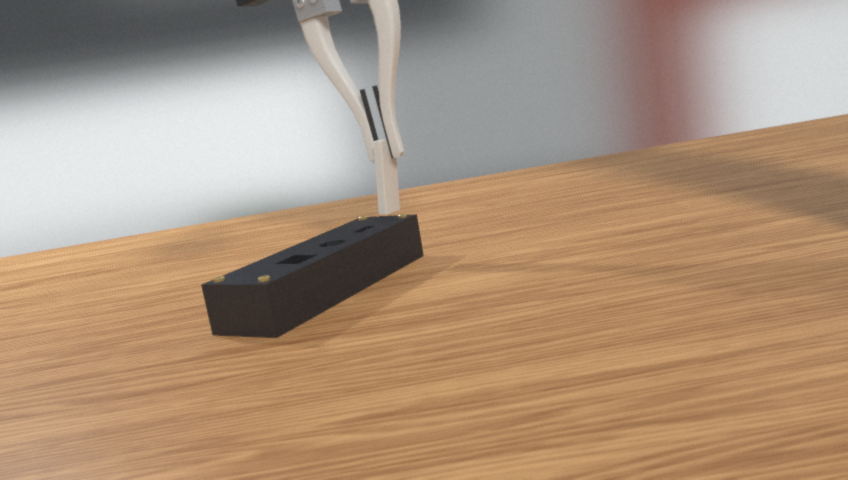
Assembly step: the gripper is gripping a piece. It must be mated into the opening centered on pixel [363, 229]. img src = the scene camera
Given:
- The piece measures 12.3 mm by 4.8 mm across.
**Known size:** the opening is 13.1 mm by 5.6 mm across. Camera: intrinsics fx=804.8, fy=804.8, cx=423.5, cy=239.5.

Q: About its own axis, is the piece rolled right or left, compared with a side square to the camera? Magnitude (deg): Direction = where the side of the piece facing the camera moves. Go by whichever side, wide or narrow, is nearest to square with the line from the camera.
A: left, 36°
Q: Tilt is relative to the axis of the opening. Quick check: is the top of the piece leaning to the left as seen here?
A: No.
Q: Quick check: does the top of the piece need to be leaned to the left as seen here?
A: Yes.
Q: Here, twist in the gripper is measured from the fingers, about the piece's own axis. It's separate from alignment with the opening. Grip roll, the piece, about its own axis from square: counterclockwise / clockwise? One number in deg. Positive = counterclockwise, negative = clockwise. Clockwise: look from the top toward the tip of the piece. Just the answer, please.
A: -6
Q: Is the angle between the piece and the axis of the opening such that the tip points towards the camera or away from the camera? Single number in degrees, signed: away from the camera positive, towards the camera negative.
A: 3
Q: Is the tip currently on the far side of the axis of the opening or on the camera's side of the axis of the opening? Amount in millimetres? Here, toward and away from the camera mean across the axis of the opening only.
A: Hard to tell from this view: somewhere between 2.0 mm to the camera's side and 10.0 mm to the far side. A closer look or another angle would help.
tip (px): (389, 211)
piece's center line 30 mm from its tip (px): (385, 152)
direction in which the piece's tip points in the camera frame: [0.06, 0.97, 0.24]
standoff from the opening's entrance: 6.3 mm
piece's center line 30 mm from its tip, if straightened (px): (379, 152)
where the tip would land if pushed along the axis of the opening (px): (391, 223)
